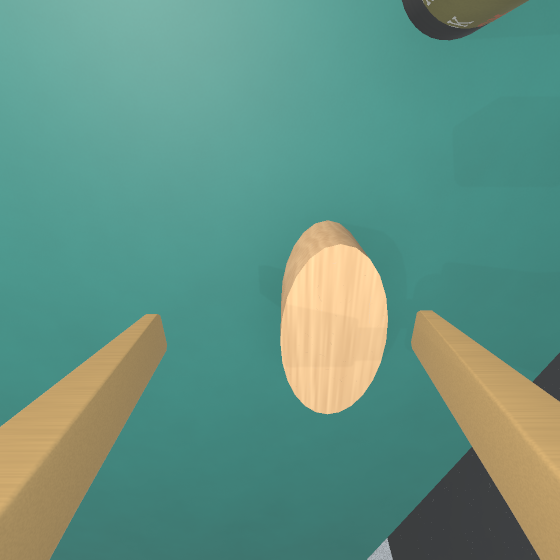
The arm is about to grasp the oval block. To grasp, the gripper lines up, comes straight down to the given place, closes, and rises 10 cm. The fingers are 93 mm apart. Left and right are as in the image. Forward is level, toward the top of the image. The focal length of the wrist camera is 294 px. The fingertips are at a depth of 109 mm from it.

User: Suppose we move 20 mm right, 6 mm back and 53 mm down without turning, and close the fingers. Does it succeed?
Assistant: Yes

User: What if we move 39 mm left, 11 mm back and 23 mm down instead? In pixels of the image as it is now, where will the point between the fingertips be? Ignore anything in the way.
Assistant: [201, 319]

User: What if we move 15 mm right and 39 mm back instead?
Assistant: [321, 405]

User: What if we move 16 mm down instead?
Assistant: [287, 307]

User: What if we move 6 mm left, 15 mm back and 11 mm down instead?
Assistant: [273, 343]

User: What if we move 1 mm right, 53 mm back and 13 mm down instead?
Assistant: [287, 405]

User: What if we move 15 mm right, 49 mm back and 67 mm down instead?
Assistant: [308, 333]

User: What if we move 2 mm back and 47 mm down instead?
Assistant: [286, 281]
